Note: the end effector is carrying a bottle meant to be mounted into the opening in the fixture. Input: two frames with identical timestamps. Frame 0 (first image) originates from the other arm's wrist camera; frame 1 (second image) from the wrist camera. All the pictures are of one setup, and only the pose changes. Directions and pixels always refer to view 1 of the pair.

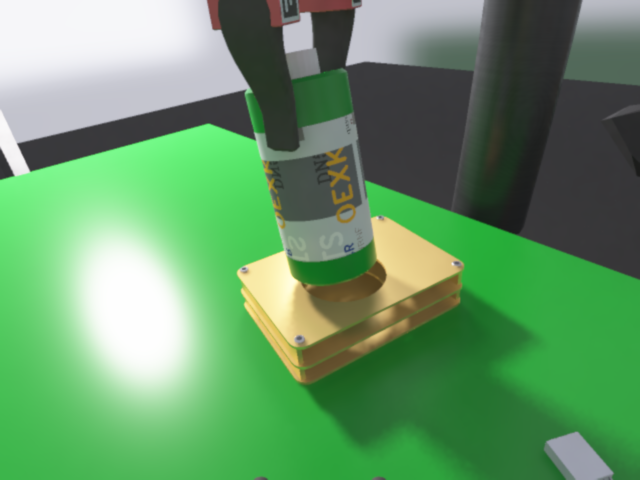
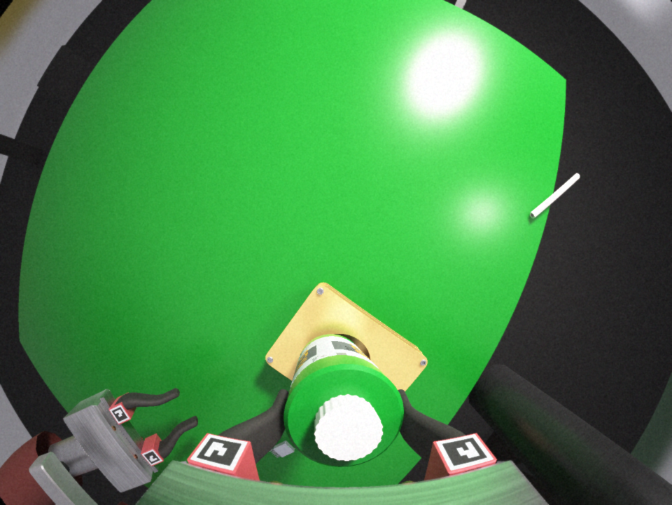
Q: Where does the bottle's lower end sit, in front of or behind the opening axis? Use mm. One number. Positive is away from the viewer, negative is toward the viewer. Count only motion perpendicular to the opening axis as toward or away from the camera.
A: -5.6

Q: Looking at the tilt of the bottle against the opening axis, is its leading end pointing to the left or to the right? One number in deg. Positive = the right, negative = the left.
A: 7

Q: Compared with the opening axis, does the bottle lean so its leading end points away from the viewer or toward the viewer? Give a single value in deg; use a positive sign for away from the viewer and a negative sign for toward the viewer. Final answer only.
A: -9
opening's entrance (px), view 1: (343, 274)
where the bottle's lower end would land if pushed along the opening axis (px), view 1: (334, 279)
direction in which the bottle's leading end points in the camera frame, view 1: [0.20, 0.91, 0.37]

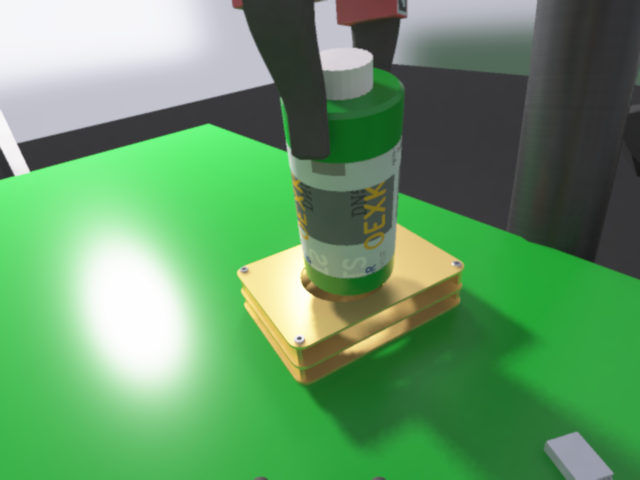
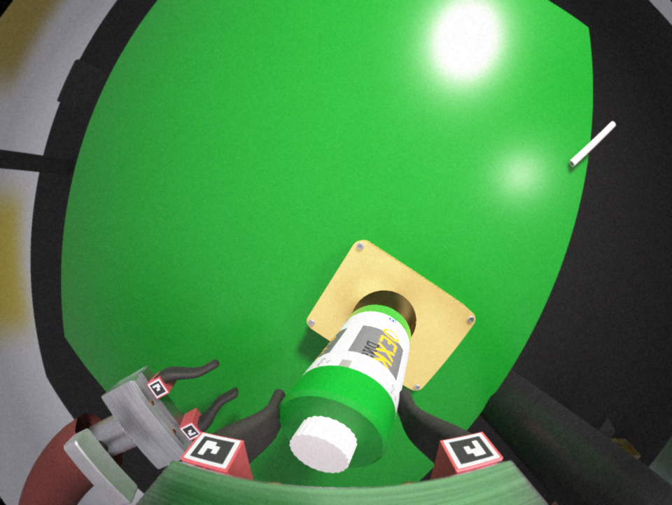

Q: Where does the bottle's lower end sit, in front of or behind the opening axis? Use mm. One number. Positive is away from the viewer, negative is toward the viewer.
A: -7.2

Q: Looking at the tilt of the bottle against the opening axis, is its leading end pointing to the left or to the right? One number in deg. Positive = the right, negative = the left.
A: 0

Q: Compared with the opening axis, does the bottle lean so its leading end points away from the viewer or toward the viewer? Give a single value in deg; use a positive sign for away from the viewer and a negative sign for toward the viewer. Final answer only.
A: 11
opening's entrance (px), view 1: (343, 274)
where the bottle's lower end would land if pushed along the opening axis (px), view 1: (349, 280)
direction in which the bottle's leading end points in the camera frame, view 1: [0.08, 0.74, 0.67]

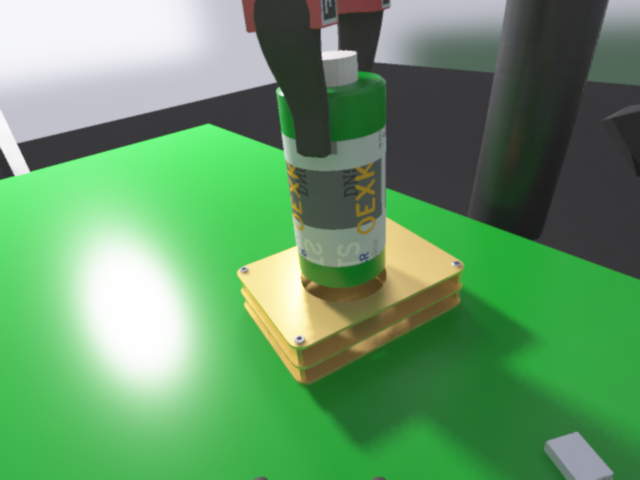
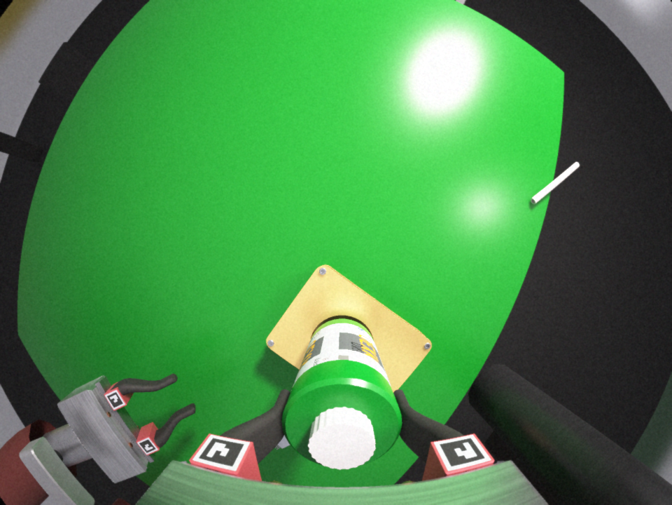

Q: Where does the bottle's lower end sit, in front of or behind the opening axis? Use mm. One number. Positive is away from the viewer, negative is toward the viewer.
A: 0.0

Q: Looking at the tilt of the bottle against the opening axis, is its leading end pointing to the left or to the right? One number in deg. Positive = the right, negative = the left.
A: 0

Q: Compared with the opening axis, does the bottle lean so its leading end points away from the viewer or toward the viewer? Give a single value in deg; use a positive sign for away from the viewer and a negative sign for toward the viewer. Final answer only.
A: 0
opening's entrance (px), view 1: (343, 274)
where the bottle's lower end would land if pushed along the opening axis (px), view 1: (343, 274)
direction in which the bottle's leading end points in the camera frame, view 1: [0.08, 0.85, 0.52]

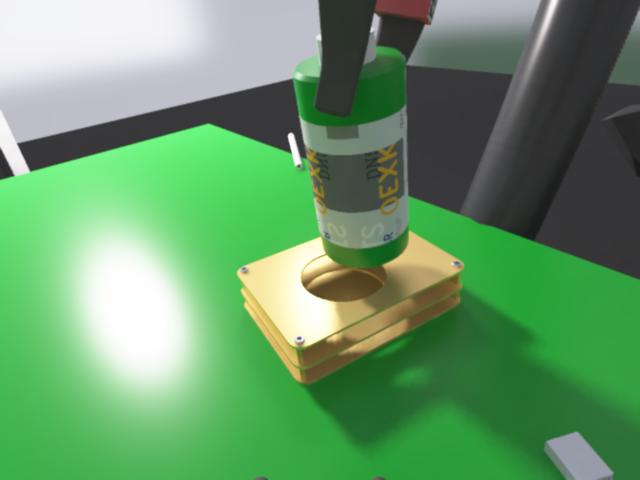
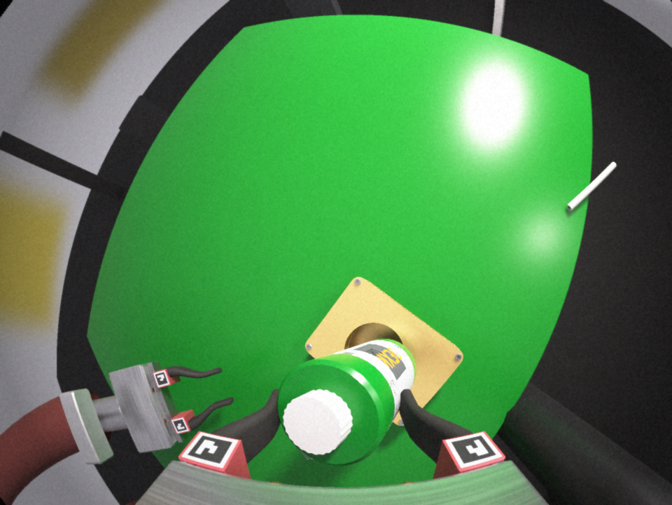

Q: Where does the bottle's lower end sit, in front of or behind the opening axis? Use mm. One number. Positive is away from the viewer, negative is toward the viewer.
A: 8.0

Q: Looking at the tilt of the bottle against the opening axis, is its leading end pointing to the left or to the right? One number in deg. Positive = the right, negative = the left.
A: 3

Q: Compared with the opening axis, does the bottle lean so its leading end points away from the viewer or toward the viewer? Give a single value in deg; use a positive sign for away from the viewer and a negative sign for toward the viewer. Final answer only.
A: 5
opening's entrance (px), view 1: (343, 274)
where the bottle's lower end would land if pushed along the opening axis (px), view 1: (365, 265)
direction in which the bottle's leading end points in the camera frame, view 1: [0.14, 0.80, 0.59]

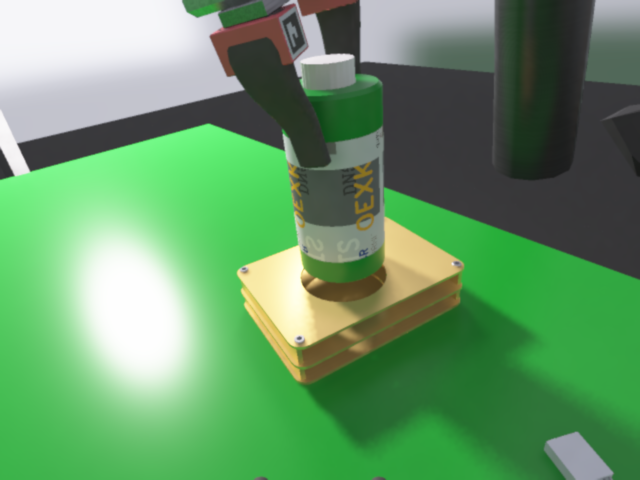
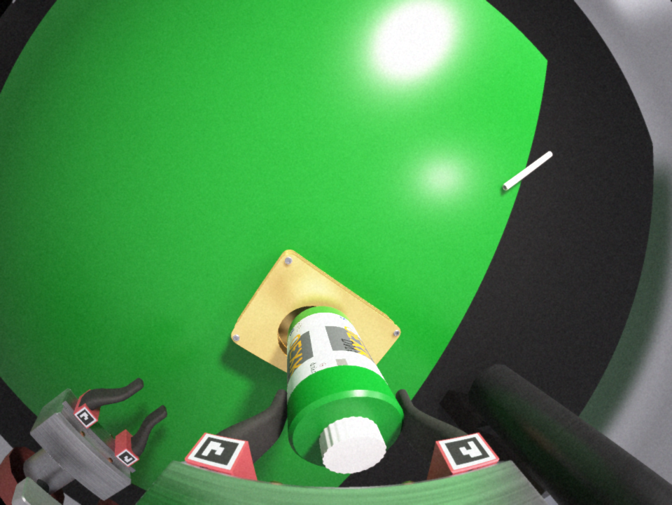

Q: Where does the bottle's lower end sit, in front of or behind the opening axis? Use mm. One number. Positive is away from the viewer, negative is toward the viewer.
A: 8.5

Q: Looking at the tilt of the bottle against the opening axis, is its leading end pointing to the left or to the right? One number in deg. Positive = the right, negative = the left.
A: 1

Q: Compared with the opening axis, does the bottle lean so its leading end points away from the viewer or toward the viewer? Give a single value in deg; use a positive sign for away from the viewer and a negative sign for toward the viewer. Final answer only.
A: 0
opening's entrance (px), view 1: (343, 274)
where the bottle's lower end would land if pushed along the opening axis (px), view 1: (343, 266)
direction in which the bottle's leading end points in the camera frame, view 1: [0.09, 0.85, 0.52]

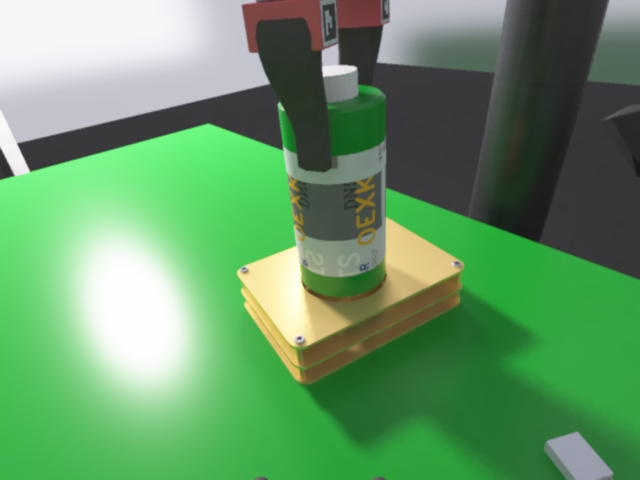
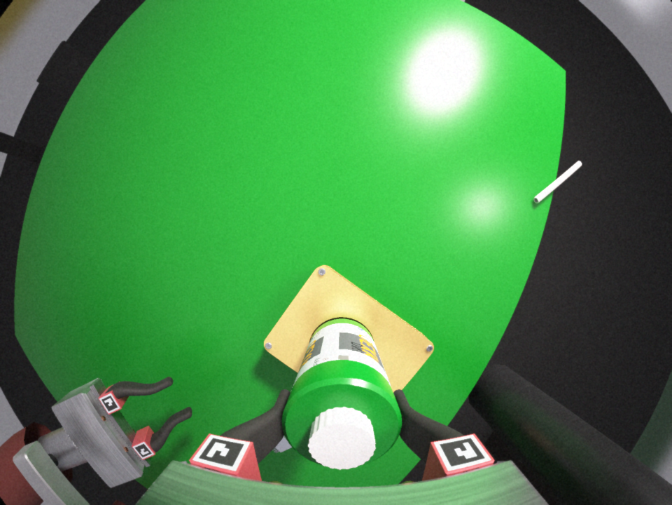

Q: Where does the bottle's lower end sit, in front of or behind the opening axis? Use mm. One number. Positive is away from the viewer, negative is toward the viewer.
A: 0.1

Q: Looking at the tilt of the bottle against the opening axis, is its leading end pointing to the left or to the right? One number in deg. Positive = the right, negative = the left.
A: 0

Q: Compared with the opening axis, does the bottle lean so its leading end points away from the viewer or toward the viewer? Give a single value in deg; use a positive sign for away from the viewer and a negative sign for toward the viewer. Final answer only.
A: 0
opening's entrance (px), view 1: (343, 274)
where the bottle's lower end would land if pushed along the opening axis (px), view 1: (343, 273)
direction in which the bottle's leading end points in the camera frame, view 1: [0.08, 0.85, 0.52]
